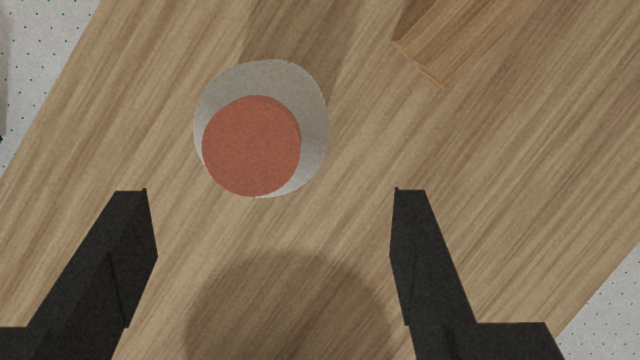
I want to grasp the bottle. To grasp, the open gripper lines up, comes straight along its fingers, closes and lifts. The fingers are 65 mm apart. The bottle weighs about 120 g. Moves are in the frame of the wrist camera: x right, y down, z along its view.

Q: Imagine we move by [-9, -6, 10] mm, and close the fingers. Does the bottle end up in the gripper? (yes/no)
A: no
